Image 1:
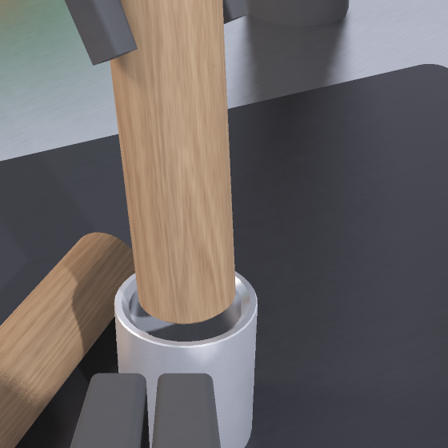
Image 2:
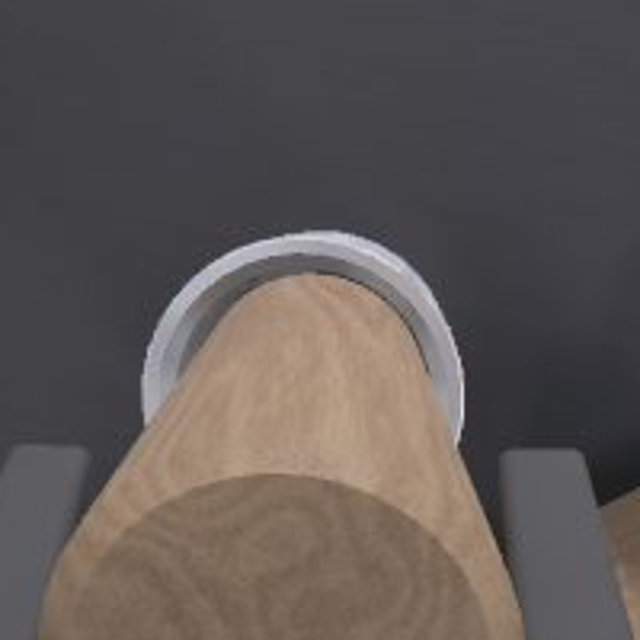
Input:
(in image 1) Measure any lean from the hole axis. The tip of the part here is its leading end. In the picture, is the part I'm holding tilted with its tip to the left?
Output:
No
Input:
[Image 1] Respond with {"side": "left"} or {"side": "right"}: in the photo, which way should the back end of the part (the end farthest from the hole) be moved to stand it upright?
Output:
{"side": "right"}
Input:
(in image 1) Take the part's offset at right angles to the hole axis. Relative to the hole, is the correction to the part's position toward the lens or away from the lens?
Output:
Away from the lens
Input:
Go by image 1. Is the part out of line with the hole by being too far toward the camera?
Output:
Yes
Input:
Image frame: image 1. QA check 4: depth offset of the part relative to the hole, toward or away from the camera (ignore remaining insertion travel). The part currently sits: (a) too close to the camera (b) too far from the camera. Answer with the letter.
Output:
a
